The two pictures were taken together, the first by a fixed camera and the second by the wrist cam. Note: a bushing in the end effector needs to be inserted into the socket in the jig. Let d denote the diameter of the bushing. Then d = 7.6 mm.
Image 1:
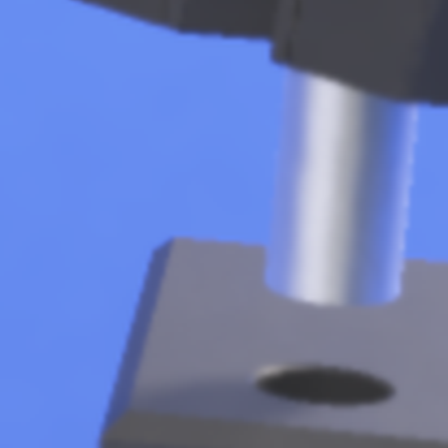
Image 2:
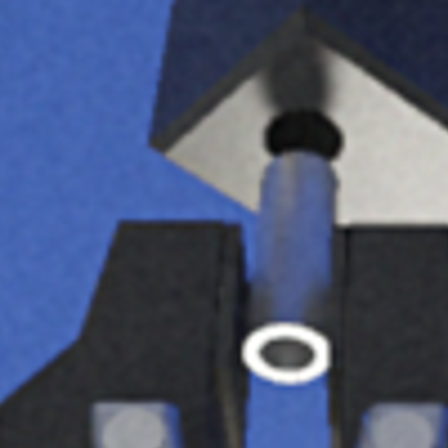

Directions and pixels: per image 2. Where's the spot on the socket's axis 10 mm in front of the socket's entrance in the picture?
[298, 211]

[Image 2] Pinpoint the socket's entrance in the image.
[303, 140]

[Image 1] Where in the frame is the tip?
[331, 287]

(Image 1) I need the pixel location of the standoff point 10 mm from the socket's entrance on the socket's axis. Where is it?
[338, 218]

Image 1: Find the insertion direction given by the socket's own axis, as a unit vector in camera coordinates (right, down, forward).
[-0.06, 0.96, 0.27]

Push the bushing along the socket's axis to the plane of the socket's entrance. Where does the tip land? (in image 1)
[322, 384]

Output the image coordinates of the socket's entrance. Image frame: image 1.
[322, 384]

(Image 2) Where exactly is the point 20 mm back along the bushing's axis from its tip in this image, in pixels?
[288, 339]

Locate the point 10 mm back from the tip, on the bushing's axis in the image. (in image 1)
[348, 118]

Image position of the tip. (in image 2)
[300, 181]

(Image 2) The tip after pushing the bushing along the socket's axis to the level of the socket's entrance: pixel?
[303, 140]

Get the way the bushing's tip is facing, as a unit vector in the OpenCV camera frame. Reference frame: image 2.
[-0.01, -0.73, 0.68]

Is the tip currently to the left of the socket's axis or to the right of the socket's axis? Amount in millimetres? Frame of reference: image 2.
0.0 mm

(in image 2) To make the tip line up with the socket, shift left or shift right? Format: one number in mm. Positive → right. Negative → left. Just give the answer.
0.0

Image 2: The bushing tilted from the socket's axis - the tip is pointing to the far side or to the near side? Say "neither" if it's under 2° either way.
neither
